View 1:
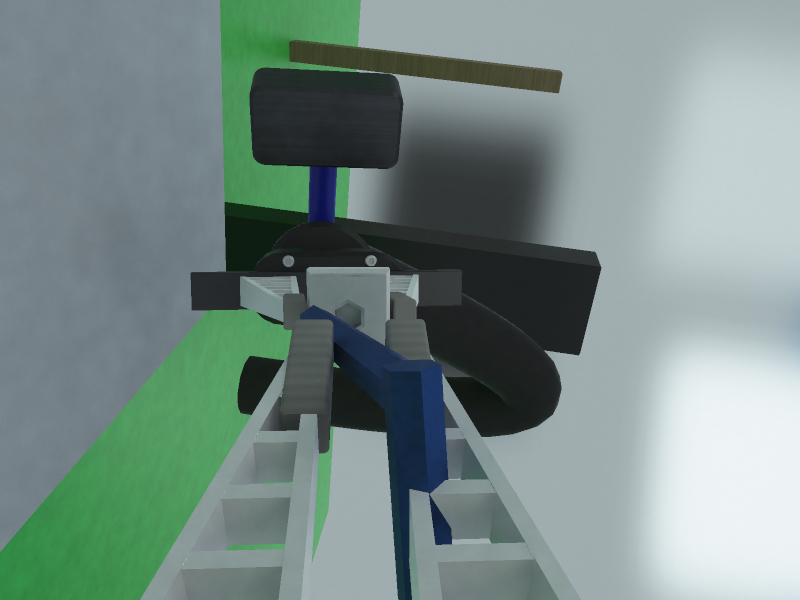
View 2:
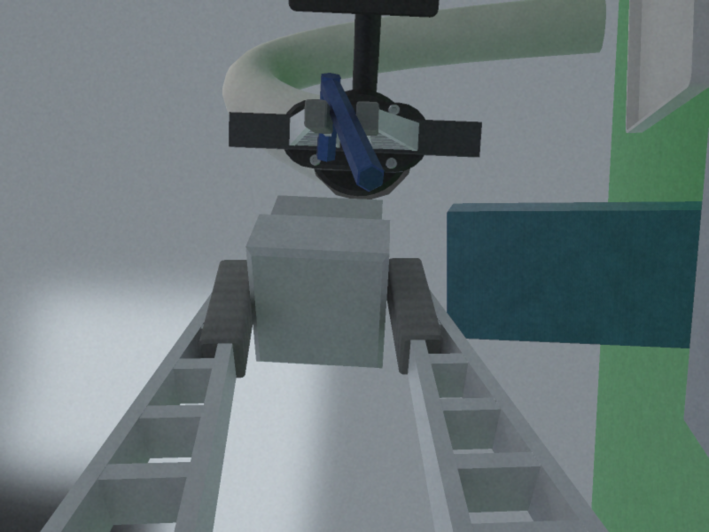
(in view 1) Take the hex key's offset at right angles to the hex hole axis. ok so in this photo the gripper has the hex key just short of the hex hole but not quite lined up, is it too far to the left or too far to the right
too far to the left

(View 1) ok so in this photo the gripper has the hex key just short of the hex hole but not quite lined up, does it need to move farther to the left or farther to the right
farther to the right

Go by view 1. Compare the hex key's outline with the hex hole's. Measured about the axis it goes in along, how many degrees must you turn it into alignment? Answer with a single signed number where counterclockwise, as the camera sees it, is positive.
-4 degrees

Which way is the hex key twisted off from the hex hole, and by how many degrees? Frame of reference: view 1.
Counterclockwise, 4°

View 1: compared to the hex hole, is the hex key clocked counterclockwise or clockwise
counterclockwise

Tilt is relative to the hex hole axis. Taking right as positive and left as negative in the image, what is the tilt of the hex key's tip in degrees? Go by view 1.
-13°

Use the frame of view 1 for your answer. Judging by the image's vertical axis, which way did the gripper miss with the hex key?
Up
